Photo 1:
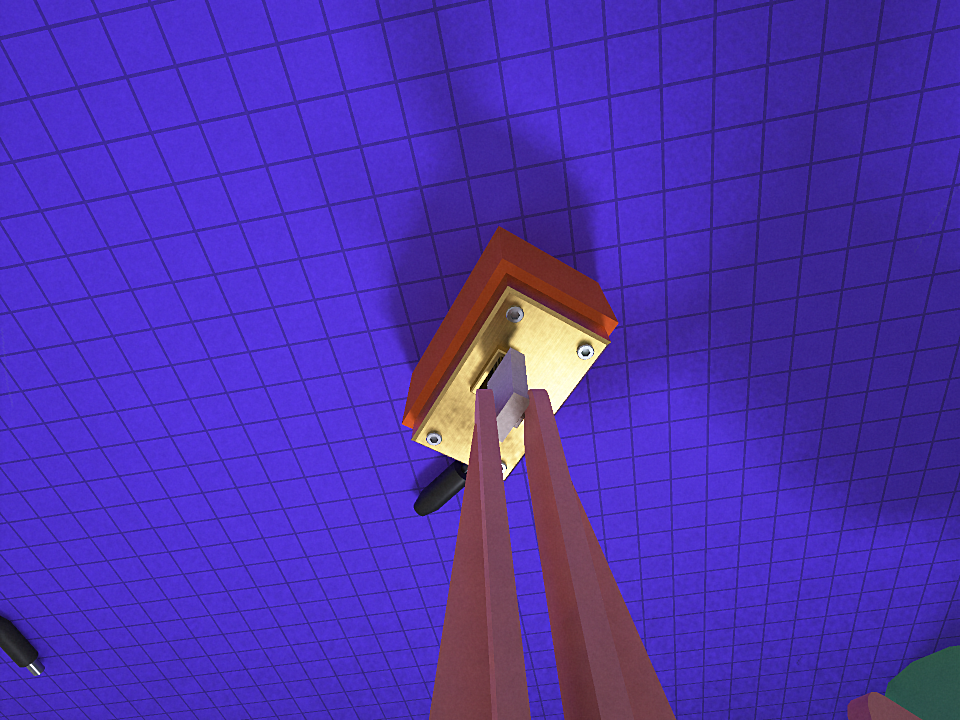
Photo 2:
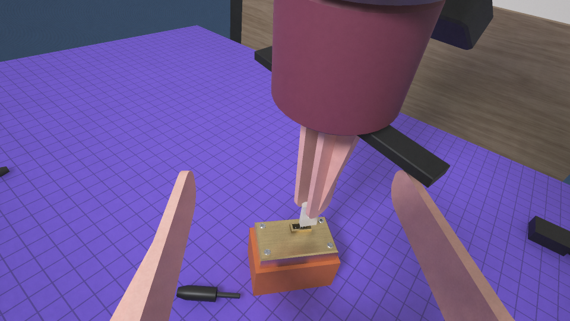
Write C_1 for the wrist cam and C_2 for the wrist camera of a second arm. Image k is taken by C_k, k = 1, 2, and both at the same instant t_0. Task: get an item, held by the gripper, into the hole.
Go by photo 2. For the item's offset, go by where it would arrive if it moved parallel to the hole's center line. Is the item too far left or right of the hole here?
right
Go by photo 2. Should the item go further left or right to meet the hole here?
left
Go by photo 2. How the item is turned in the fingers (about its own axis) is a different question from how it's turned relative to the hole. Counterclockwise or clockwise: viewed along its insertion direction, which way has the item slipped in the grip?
It has slipped clockwise in the grip.
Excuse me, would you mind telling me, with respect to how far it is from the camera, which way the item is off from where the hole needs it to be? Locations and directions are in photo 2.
Too far from the camera
